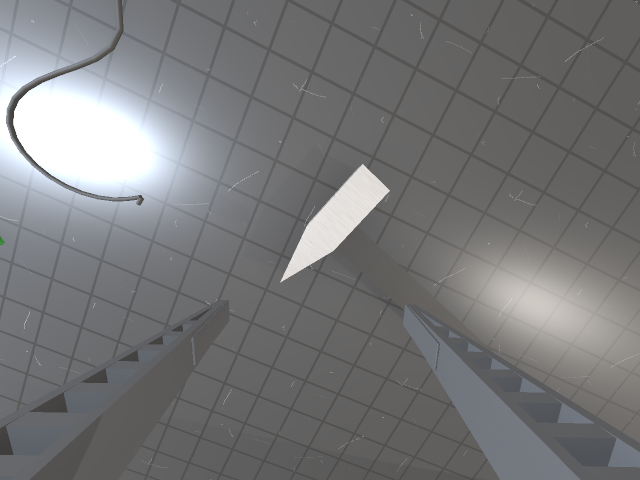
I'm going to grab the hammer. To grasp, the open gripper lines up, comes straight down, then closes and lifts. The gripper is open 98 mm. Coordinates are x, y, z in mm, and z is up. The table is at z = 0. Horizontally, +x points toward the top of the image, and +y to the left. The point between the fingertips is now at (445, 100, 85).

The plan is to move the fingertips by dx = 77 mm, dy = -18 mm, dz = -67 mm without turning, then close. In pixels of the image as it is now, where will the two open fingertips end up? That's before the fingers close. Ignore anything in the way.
(279, 179) and (401, 183)

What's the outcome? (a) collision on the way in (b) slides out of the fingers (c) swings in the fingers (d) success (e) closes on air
b

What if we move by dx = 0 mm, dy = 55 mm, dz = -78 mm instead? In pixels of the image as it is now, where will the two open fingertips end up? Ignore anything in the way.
(203, 268) and (311, 271)

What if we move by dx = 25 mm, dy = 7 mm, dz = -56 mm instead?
(247, 245) and (370, 248)

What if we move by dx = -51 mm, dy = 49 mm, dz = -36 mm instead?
(188, 348) and (317, 351)

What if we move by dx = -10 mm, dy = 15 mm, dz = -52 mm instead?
(238, 290) and (360, 293)
